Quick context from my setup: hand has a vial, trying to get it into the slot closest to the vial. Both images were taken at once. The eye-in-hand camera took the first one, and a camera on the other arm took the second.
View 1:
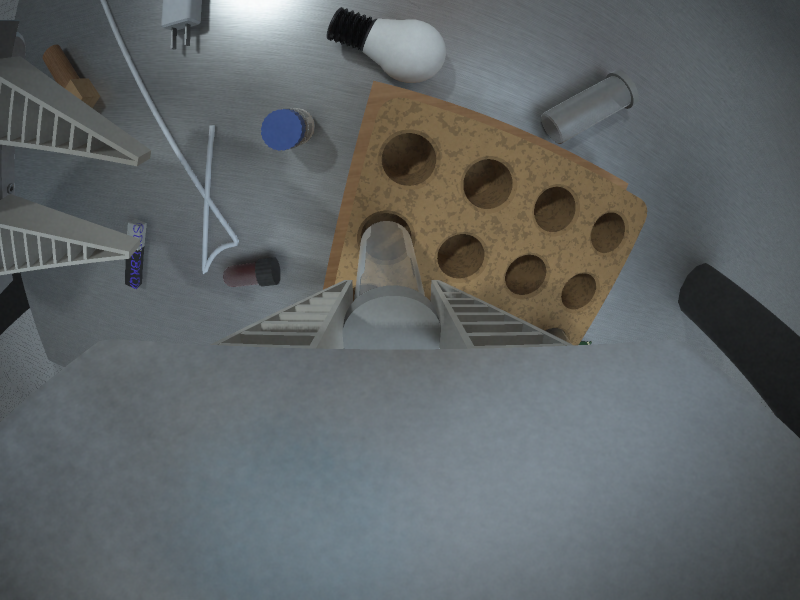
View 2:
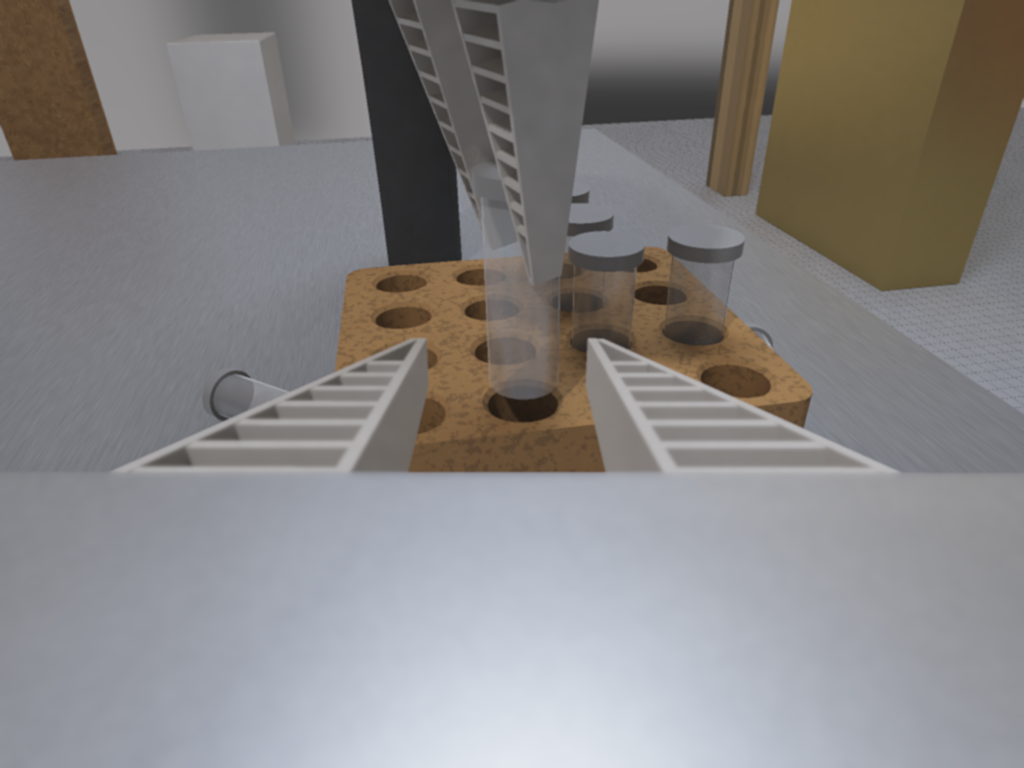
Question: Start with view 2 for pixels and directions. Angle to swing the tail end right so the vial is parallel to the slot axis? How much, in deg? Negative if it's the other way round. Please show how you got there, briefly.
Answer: Leading end at (523, 382)
50 mm back along its center line: (522, 259)
If it were straight, that would be at (522, 260)
The difference has a component of 0.3 px left
At about 2.86 px/mm, that's 0.3 / 2.86 = 0.1 mm
Its tail end leans asin(0.1 / 50) = 0° that way
=> 0
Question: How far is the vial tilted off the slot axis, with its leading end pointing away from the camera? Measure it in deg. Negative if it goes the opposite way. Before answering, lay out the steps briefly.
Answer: If it were straight, the vial would be seen about 59° from end-on
It's seen about 59° from end-on
Its tail end leans 59 - 59 = 0°
=> 0
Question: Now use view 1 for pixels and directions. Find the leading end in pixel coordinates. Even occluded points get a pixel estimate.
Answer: (386, 244)
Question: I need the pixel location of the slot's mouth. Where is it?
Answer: (386, 238)
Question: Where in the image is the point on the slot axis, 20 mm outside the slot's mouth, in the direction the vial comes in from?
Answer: (386, 252)
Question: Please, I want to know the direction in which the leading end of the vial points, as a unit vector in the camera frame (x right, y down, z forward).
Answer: [-0.04, -0.52, 0.85]
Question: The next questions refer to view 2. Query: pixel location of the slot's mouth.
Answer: (522, 399)
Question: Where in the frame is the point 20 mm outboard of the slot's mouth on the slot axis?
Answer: (522, 355)
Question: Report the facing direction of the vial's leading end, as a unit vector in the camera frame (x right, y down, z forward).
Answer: [0.02, 0.86, 0.51]
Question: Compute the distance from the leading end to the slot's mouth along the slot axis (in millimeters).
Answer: 7.6 mm
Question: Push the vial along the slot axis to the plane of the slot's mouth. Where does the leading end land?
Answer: (524, 399)
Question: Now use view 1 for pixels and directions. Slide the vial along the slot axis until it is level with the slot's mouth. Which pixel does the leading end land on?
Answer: (385, 239)
